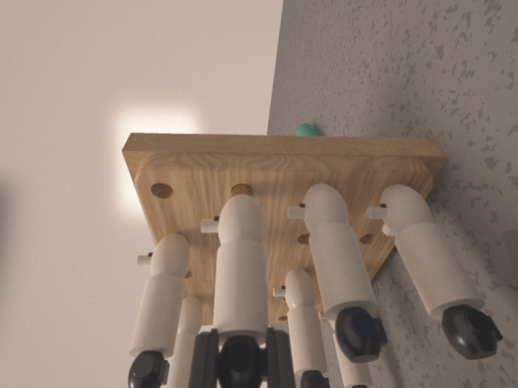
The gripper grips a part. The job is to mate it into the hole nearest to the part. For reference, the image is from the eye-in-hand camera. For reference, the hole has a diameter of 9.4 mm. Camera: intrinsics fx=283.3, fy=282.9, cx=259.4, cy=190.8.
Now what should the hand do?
It's lined up and straight, so push it straight in.
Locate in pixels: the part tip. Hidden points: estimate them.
[241, 191]
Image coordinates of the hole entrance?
[242, 191]
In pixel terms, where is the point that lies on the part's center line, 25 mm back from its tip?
[241, 239]
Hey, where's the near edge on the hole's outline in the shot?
[242, 183]
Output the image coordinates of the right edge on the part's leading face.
[251, 191]
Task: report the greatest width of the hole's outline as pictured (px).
22
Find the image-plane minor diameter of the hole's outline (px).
15
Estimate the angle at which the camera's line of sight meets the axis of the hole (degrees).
45
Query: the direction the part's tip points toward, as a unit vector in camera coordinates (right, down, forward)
[-0.04, -0.71, 0.70]
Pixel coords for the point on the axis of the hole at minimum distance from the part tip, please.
[242, 191]
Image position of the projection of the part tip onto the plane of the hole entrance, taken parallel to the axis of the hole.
[241, 190]
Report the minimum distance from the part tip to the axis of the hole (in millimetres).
0.4
